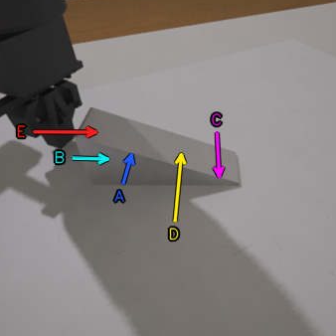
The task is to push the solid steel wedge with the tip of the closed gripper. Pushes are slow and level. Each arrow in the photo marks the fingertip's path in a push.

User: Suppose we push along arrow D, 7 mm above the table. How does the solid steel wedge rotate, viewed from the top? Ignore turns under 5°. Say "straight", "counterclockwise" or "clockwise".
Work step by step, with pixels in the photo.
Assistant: The push goes from [175, 220] to [181, 154].
In the photo, it goes mostly up.
The center of mass is at [145, 154]. Projected to the push's height, it's at [146, 161].
The push's line passes right of the center of mass.
Pushing up, right of the center of mass, turns it counterclockwise.
Answer: counterclockwise
